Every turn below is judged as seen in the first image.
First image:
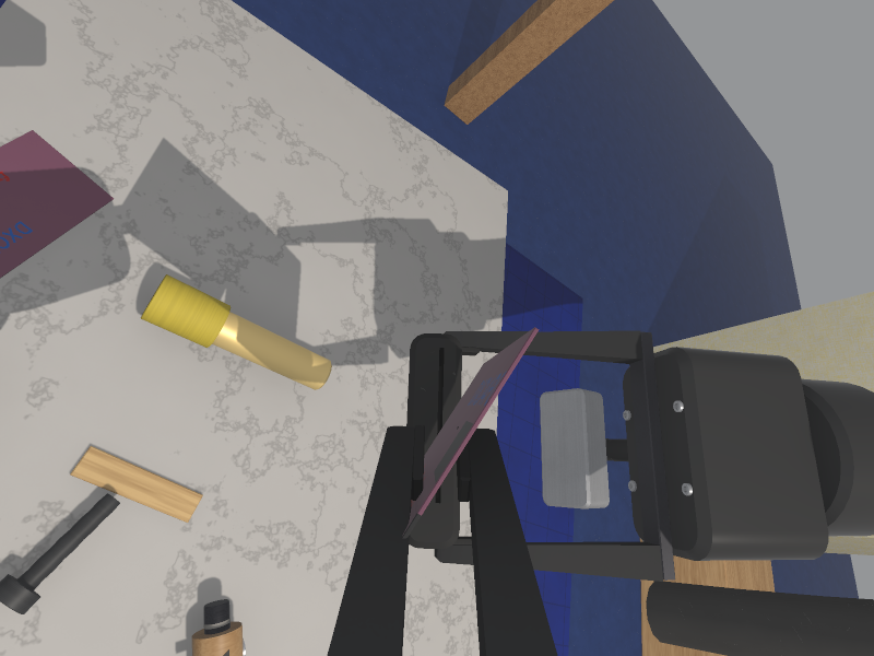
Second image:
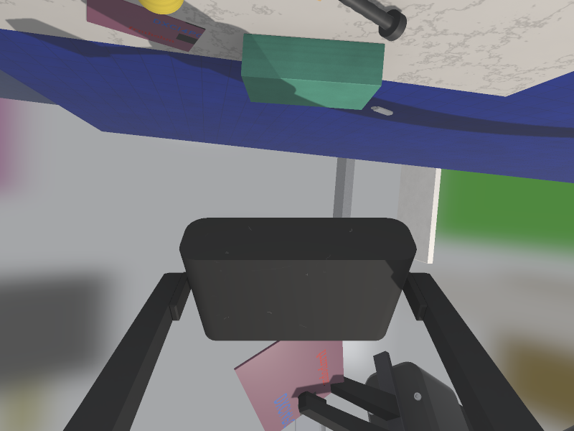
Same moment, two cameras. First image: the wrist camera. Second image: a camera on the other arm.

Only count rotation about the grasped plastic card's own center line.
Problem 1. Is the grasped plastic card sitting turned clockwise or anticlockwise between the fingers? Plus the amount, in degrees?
Clockwise, 32°
